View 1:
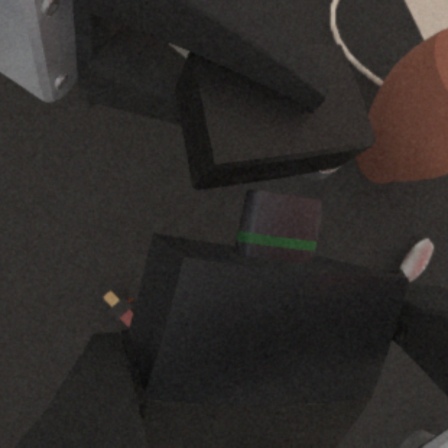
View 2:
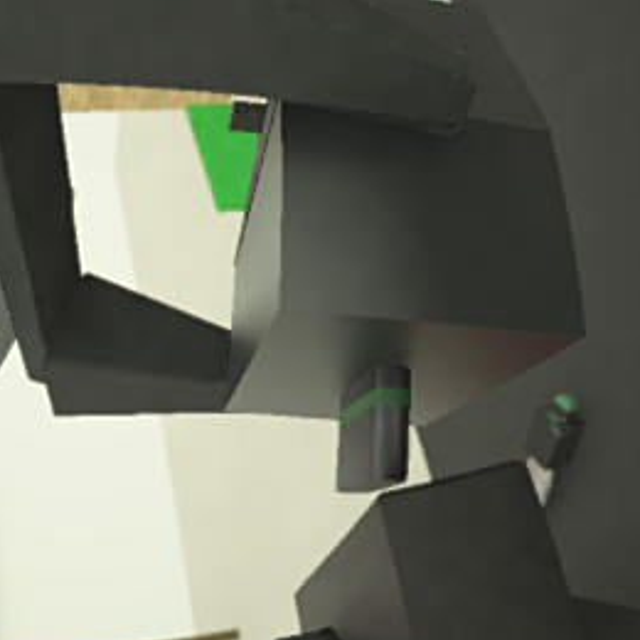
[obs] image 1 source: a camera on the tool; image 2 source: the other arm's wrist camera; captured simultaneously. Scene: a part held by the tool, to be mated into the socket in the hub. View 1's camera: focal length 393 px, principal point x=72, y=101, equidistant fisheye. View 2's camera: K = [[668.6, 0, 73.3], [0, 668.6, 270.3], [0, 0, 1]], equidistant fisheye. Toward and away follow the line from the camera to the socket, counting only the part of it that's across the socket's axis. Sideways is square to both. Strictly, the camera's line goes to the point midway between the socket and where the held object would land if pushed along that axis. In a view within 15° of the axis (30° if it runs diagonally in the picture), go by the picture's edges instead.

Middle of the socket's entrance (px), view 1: x=269, y=173
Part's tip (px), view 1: x=286, y=195
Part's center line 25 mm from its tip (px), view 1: x=262, y=304
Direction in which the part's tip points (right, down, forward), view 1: [0.22, -0.96, 0.20]
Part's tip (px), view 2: x=368, y=487
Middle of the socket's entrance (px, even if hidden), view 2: x=410, y=524
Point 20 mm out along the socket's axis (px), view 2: x=370, y=392
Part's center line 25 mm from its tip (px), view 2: x=372, y=310
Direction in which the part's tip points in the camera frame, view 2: [-0.15, 0.91, -0.38]
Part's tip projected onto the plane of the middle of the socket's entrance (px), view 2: x=381, y=532
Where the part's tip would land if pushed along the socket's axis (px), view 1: x=280, y=168

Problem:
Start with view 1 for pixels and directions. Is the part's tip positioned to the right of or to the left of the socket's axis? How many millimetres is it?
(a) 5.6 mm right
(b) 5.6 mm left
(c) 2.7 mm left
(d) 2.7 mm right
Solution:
d

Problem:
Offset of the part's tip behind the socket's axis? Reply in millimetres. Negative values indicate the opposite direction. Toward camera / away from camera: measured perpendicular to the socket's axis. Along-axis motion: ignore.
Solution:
-3.1

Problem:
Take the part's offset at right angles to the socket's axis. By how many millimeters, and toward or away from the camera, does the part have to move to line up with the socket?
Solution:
3.1 mm away from the camera.

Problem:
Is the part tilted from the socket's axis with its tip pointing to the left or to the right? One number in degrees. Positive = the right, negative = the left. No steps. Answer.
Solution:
+21

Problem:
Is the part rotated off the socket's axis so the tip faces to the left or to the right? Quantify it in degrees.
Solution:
21 deg right

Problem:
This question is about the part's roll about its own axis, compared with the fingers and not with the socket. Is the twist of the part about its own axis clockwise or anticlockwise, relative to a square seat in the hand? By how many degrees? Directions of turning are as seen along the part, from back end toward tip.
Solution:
2 deg anticlockwise

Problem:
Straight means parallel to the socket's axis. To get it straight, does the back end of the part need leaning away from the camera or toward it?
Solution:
Toward the camera

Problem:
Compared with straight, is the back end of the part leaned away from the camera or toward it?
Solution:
Away from the camera
